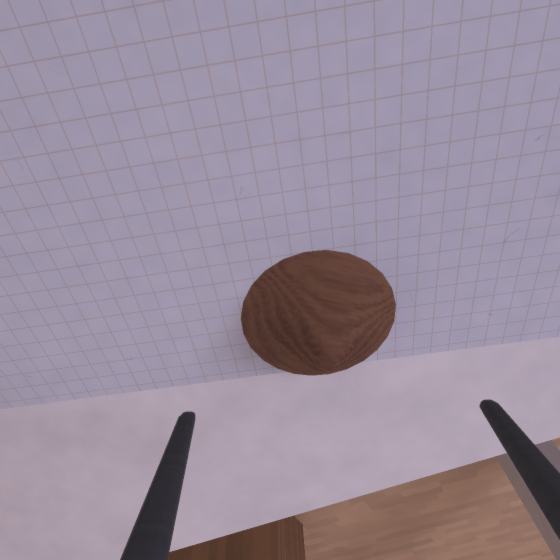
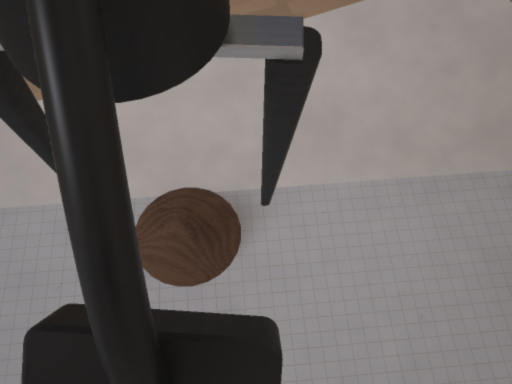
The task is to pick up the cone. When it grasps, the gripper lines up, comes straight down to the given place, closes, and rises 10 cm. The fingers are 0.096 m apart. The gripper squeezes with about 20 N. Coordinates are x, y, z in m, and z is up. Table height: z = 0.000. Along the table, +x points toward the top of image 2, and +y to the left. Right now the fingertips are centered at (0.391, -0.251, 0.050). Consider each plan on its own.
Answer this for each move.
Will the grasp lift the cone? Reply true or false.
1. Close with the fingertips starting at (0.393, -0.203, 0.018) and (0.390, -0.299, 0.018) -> false
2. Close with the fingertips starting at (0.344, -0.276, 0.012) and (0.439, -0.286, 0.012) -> false
